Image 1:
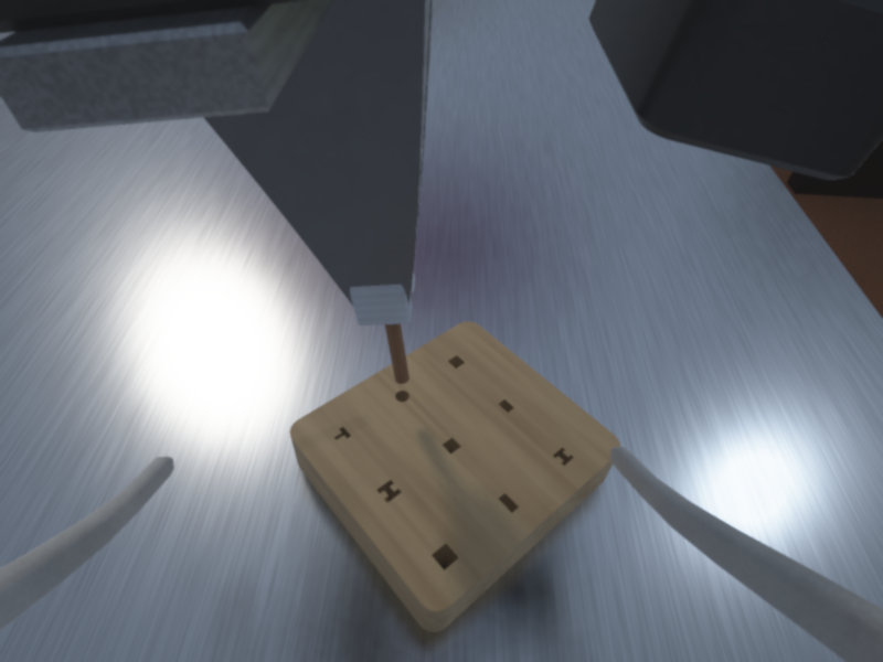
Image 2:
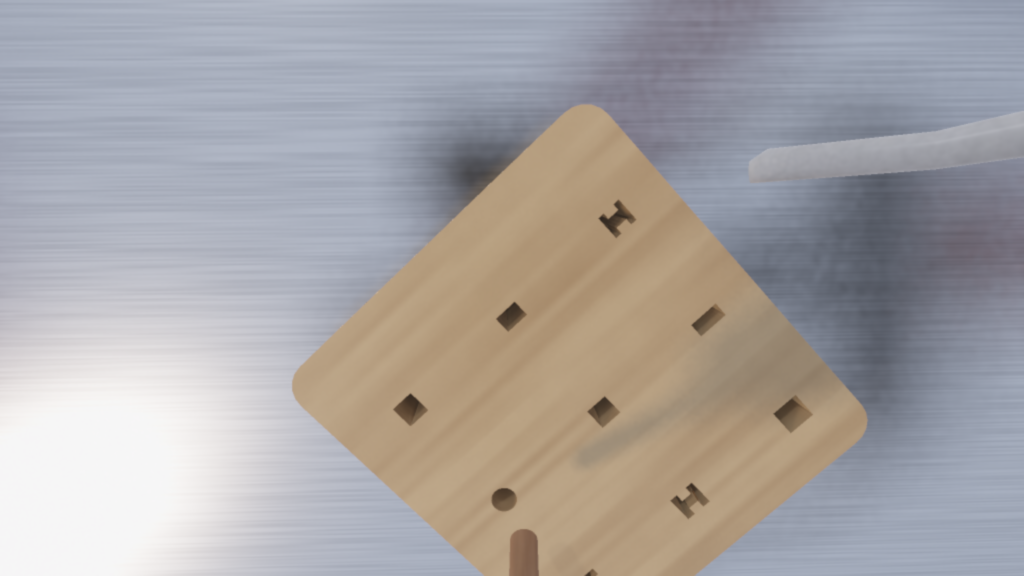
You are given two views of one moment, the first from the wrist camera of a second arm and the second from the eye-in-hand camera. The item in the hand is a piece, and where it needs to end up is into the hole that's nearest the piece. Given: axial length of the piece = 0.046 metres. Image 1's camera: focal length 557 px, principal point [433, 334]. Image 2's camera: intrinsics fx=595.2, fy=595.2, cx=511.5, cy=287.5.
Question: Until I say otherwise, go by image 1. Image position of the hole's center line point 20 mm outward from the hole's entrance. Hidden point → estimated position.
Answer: [402, 353]
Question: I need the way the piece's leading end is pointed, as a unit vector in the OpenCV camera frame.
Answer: [0.08, 0.72, 0.68]
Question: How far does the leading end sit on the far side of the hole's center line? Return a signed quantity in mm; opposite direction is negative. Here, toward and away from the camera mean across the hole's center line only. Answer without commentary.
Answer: -2.8
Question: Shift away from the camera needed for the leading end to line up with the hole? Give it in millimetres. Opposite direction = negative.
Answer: +2.8
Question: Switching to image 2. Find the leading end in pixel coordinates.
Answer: [523, 540]
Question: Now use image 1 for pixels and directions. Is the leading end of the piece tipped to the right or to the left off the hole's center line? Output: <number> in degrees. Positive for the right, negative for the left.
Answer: +6.7
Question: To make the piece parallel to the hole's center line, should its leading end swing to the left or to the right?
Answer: Left
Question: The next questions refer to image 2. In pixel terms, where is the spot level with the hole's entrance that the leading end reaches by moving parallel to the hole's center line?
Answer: [520, 498]
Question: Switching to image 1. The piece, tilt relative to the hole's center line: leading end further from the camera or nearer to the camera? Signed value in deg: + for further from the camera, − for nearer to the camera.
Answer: -3.3
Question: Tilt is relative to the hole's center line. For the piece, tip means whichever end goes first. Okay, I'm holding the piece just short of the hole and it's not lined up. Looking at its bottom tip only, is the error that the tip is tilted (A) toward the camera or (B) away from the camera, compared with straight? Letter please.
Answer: A
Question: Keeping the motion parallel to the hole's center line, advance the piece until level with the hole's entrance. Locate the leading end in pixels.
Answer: [402, 403]
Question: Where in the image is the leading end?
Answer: [402, 378]
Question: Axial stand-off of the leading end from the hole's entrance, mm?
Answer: 12.1 mm
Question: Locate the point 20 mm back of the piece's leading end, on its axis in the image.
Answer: [393, 328]
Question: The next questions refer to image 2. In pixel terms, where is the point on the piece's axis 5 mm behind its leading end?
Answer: [523, 564]
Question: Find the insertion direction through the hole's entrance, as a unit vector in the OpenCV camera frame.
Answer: [-0.03, -0.18, 0.98]
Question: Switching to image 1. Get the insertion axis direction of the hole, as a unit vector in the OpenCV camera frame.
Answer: [-0.04, 0.69, 0.72]
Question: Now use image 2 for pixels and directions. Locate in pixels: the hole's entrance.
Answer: [504, 499]
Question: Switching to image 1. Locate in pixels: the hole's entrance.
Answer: [402, 396]
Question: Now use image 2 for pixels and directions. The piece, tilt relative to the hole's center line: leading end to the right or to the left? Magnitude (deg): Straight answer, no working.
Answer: Right, 3.0 degrees
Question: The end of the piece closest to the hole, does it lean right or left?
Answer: It leans right.
